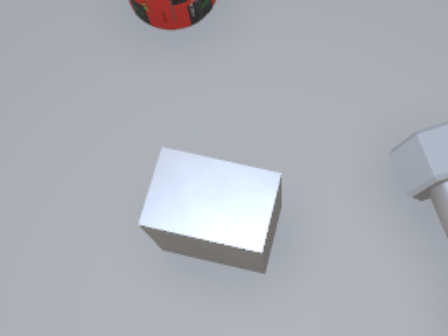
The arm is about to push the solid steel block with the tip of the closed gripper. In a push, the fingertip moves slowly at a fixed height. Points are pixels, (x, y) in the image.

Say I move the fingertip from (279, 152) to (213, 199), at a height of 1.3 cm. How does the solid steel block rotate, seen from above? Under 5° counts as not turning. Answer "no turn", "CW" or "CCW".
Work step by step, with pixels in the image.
In the image, it goes mostly left.
The center of mass is at (217, 215). Projected to the push's height, it's at (220, 223).
The push's line passes above the center of mass.
Pushing left, above the center of mass, turns it counterclockwise.
Answer: CCW
